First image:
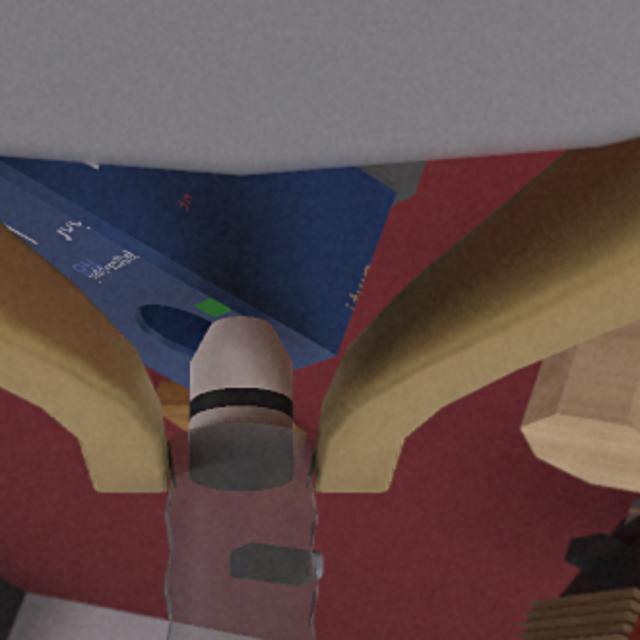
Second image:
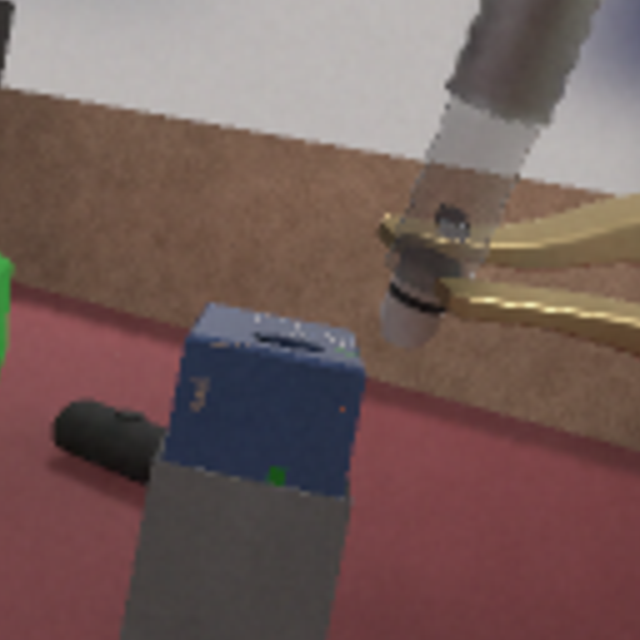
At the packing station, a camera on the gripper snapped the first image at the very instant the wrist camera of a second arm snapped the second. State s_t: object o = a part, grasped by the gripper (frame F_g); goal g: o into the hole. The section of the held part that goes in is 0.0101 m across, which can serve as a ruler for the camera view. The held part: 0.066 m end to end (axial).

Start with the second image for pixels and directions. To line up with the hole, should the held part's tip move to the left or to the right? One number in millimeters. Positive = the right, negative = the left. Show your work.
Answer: Tip at (400, 339), hole at (287, 342)
Gap along the axis ≈ 4.0 mm
Pushed straight in, it lands at (396, 362)
Its miss has a component of 110.4 px to the right
Scale that way ≈ 6.1 px/mm
Offset = 110.4 / 6.1 = 18.1 mm
So: -18.1
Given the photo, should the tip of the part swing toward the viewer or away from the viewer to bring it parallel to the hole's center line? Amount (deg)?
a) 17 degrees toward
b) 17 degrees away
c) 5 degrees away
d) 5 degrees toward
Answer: a
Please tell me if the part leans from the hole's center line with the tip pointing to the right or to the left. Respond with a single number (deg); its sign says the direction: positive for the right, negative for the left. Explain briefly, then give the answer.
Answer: Tip at (400, 339)
50 mm back along its center line: (514, 64)
If it were straight, that would be at (457, 44)
The difference has a component of 54.0 px to the right
At about 6.45 px/mm, that's 54.0 / 6.45 = 8.4 mm
Its tail end leans asin(8.4 / 50) = 10° that way, so its tip points to the left
So: -10
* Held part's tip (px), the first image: (241, 328)
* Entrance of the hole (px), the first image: (187, 334)
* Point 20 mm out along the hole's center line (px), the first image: (123, 498)
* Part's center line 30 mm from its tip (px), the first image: (241, 626)
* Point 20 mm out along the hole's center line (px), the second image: (310, 225)
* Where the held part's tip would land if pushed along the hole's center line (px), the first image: (254, 293)
